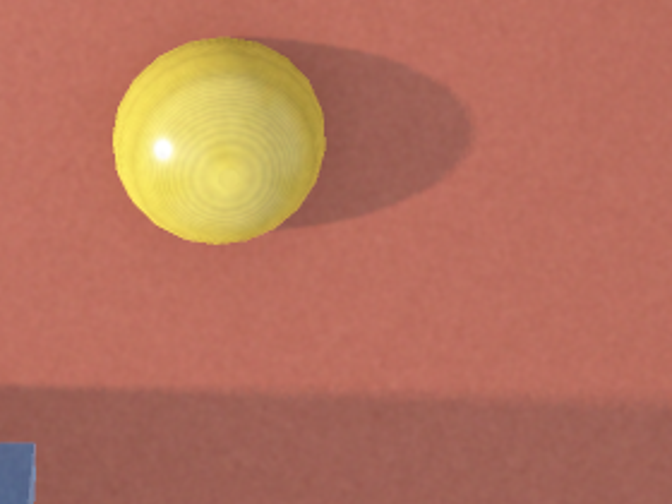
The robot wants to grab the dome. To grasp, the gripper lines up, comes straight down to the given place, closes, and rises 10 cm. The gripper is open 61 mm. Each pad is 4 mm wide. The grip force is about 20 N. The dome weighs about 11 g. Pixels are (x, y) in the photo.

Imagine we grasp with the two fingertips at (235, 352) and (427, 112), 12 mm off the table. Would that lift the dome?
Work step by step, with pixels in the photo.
Way in: clear.
Between the pads: nothing. They close 7 mm to the side of it.
Answer: No
